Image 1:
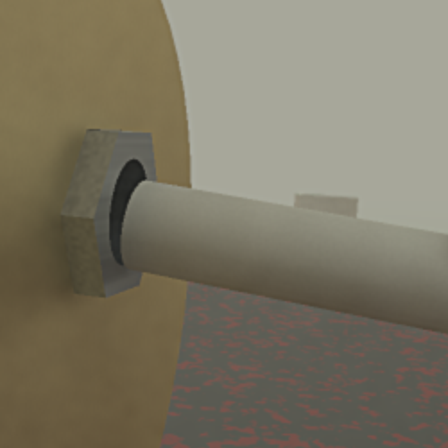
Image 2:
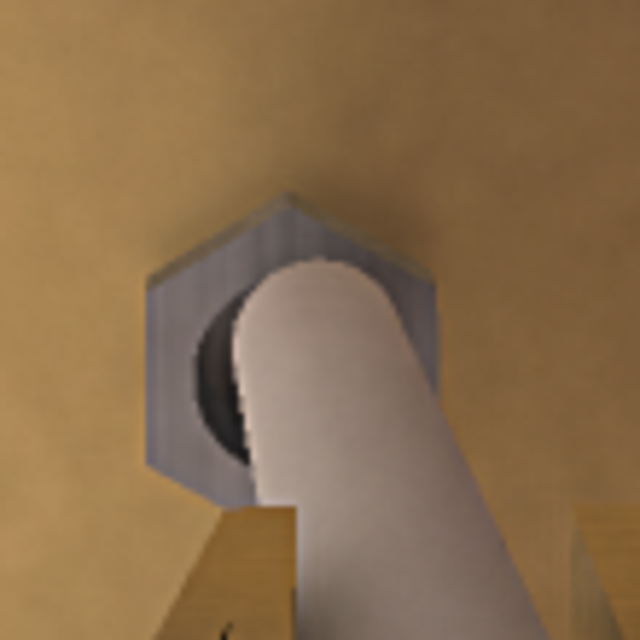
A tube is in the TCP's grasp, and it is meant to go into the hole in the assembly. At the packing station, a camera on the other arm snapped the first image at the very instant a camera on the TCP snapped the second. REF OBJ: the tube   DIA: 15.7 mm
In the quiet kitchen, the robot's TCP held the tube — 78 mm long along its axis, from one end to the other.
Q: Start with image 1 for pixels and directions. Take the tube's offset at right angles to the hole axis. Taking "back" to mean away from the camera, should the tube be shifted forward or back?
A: forward

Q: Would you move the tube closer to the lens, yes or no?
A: Yes
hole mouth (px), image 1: (129, 212)
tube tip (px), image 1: (138, 224)
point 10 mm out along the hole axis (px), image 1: (185, 218)
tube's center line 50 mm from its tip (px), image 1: (426, 279)
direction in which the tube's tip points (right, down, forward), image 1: [-0.95, -0.16, 0.27]
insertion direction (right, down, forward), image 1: [-0.96, -0.08, 0.26]
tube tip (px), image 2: (317, 345)
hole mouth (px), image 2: (292, 376)
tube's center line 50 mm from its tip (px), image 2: (403, 616)
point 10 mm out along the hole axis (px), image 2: (294, 418)
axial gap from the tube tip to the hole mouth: 0.7 mm
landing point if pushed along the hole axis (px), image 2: (317, 342)
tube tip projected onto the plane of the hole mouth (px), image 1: (134, 224)
